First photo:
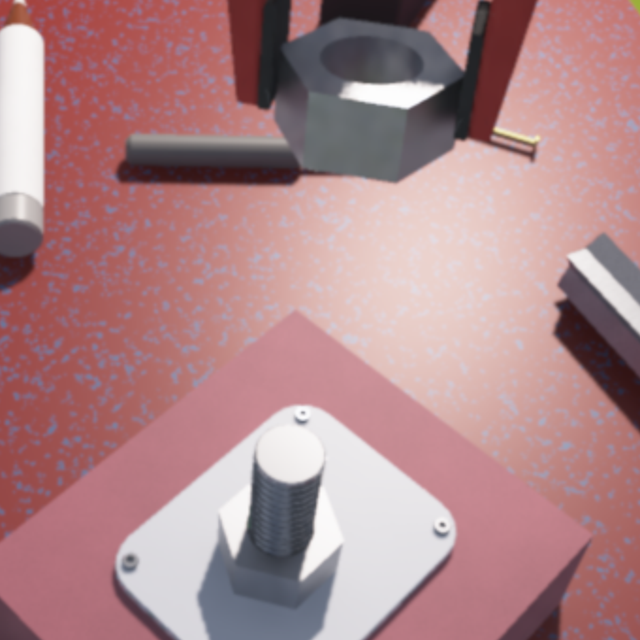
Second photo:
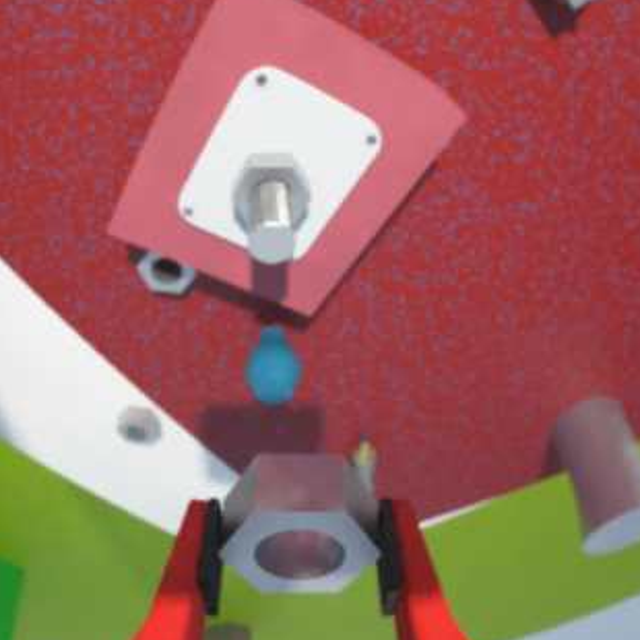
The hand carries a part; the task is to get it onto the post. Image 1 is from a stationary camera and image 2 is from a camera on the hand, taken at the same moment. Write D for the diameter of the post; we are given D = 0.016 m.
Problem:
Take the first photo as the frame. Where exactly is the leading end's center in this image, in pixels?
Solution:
[362, 135]

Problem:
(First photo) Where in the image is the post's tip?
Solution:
[290, 453]

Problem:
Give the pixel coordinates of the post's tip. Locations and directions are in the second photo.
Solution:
[271, 244]

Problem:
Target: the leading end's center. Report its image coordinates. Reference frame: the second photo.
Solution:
[299, 499]

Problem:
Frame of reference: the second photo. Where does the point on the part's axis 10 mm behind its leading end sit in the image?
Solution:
[299, 540]

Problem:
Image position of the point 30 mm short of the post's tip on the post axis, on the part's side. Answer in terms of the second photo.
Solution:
[272, 305]

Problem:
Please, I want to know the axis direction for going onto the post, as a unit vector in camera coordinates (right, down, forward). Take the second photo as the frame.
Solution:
[-0.05, -0.70, 0.71]

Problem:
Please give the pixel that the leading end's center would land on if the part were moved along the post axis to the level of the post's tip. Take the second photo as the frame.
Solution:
[286, 238]

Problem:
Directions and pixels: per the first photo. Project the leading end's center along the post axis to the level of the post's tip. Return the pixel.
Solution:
[313, 450]

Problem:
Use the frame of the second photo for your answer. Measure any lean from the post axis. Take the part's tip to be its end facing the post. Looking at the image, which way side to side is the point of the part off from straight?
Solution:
Right

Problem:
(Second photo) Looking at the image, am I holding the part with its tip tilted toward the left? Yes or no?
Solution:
No

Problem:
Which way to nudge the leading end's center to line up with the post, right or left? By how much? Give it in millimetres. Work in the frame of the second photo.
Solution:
left, 5 mm

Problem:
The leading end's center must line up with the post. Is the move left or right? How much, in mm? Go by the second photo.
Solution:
left, 5 mm

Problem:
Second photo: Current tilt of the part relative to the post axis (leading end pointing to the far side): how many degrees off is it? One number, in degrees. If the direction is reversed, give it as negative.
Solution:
11

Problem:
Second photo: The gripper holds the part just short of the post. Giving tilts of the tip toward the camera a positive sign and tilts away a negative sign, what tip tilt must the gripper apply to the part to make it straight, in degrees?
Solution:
+11°

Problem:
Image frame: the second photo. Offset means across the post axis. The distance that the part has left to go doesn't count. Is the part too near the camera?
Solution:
Yes

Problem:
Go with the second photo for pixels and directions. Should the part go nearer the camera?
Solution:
No
